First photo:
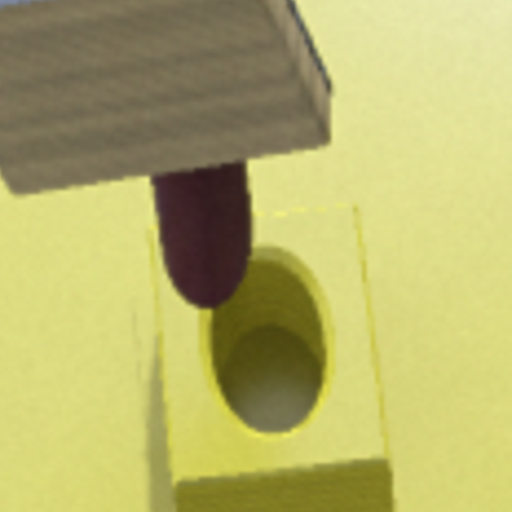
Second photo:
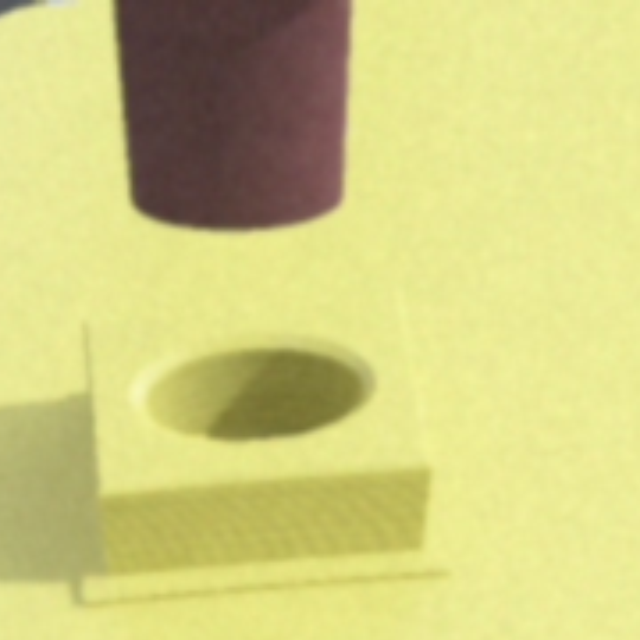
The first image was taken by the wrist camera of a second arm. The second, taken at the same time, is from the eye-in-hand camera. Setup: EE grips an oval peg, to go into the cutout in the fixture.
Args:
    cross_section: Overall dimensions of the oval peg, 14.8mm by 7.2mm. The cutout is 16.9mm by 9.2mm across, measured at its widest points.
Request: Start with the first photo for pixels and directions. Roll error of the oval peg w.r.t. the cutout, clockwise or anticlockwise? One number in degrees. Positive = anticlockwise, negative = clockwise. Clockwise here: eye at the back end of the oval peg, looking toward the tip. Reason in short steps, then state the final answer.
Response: Across its tip, its midline runs from [166, 233] to [247, 230]
Matched to the cutout, that would run from [166, 236] to [247, 227]
So it's rolled about 5° clockwise
Answer: -5
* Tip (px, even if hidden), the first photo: [207, 232]
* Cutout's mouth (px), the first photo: [267, 340]
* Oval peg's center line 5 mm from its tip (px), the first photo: [202, 195]
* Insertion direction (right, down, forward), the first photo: [-0.06, 0.53, 0.85]
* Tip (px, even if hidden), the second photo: [236, 200]
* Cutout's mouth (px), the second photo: [253, 387]
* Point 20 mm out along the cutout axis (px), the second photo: [251, 213]
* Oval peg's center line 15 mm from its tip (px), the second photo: [233, 48]
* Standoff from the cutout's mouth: 17.6 mm
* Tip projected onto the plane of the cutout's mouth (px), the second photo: [240, 352]
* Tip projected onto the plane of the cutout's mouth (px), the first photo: [223, 352]
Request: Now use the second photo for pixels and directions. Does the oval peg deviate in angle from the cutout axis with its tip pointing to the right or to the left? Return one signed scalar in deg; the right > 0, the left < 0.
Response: 0
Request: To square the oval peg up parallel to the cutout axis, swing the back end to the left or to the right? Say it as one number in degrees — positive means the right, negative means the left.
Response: 0
